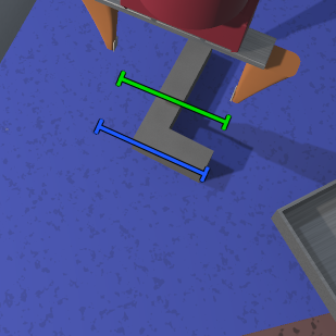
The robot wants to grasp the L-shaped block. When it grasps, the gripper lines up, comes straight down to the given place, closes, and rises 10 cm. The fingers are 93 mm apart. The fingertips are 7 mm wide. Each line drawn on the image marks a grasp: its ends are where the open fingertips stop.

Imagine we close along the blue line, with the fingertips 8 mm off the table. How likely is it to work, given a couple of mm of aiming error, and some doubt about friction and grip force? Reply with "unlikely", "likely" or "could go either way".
unlikely
